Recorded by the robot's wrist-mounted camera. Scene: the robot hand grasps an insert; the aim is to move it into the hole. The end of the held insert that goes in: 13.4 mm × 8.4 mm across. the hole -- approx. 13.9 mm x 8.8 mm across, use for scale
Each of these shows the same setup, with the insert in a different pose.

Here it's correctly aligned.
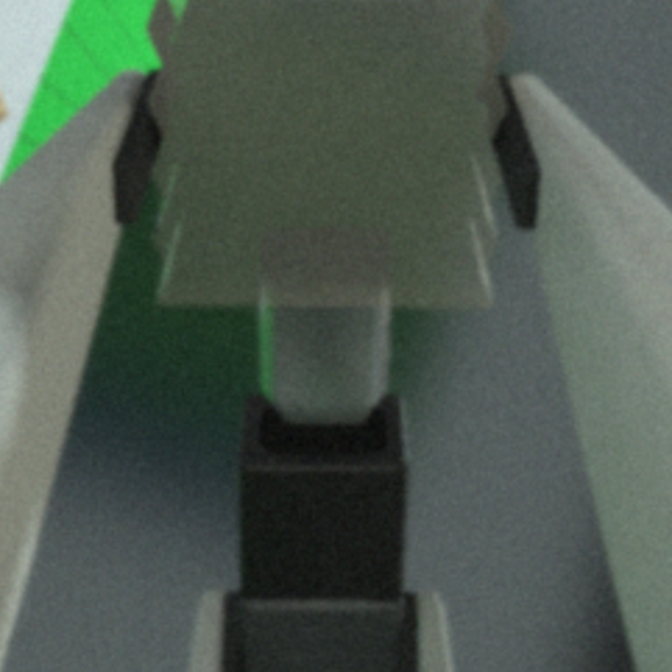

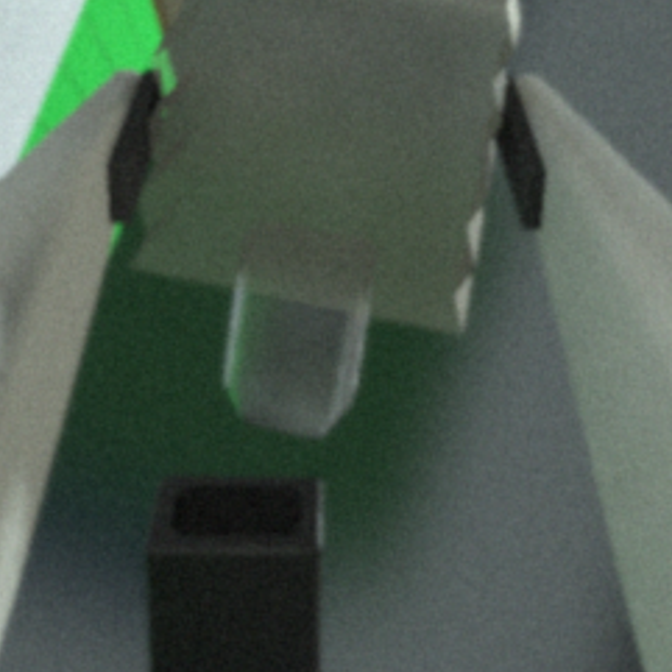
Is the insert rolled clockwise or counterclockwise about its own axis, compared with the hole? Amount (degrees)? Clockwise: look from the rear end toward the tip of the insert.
10° clockwise
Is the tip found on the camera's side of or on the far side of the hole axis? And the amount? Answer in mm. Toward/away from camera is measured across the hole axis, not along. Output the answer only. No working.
1.8 mm to the far side
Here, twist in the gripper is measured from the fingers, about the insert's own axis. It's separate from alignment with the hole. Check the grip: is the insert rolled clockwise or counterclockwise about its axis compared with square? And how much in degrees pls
10° clockwise
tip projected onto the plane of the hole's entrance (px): (285, 498)

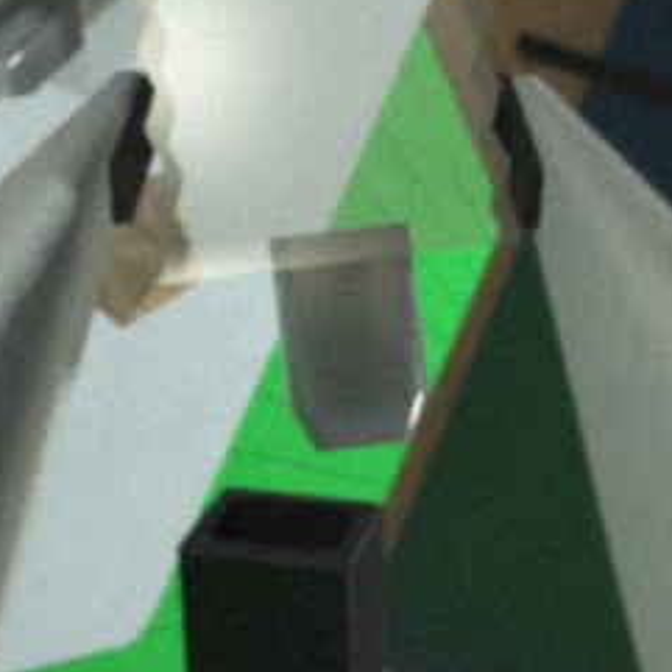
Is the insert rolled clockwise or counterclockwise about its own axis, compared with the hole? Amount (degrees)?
17° counterclockwise
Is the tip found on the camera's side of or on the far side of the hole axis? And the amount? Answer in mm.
7.4 mm to the camera's side
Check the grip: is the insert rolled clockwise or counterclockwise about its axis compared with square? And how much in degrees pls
2° clockwise
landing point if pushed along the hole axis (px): (368, 557)

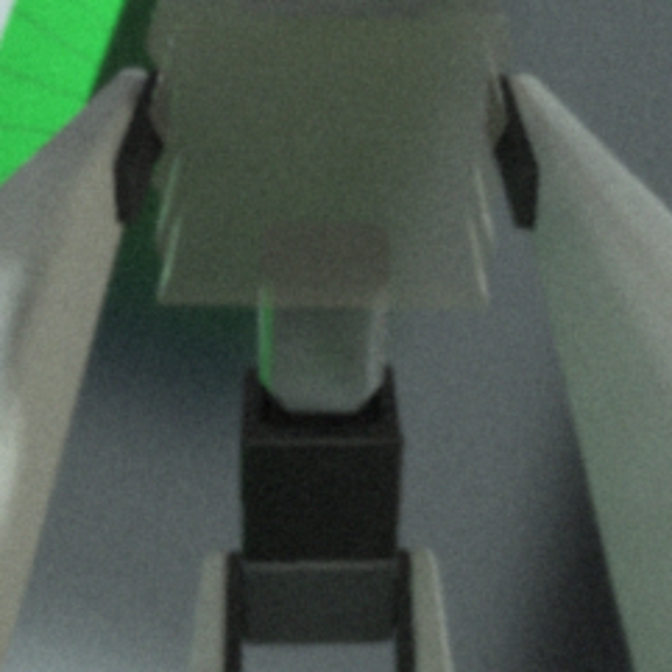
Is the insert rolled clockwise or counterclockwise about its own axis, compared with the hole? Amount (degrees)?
2° clockwise
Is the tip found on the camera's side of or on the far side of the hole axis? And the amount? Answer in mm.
2.1 mm to the camera's side
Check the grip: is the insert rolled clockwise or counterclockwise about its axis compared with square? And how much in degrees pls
0°
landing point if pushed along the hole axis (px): (320, 414)

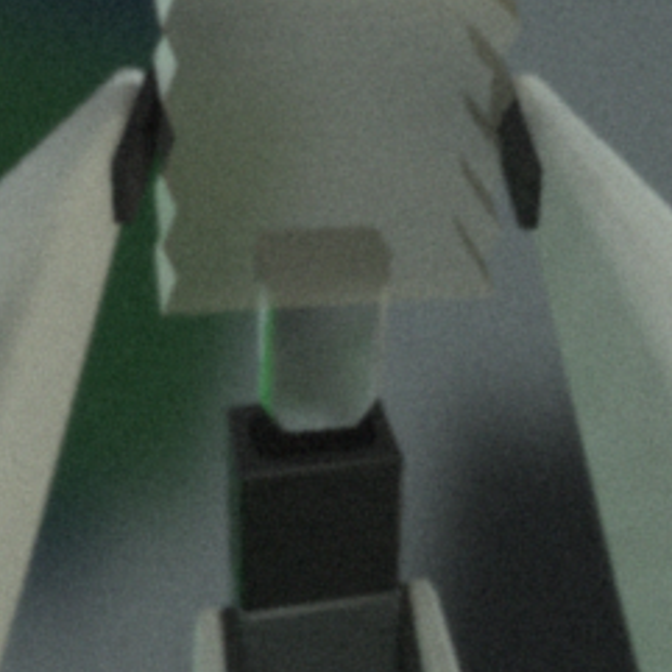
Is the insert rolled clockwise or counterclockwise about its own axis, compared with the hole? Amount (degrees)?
1° clockwise
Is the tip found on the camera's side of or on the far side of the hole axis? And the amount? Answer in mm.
2.9 mm to the camera's side
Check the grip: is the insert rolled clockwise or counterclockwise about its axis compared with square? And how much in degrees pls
10° counterclockwise
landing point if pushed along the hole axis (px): (315, 445)

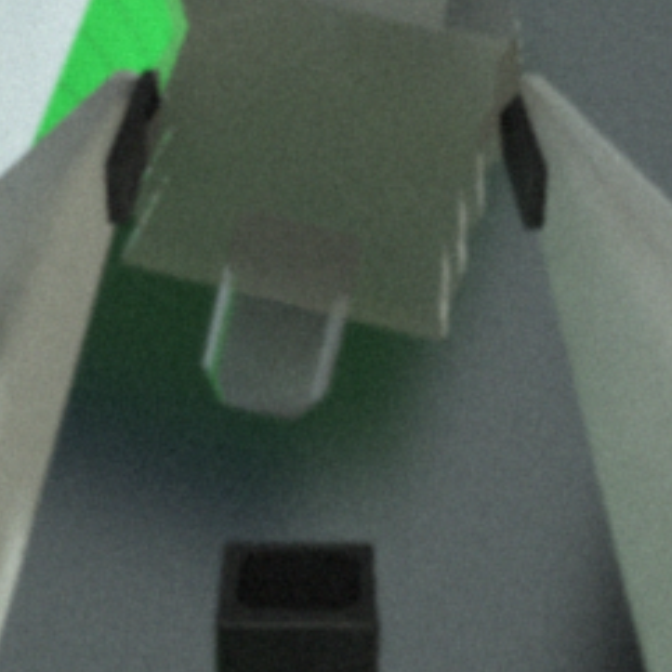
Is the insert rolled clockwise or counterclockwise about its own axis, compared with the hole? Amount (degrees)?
6° clockwise
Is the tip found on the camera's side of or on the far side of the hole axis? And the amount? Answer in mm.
4.5 mm to the far side
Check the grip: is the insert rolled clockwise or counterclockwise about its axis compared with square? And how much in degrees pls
7° clockwise
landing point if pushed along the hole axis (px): (262, 552)
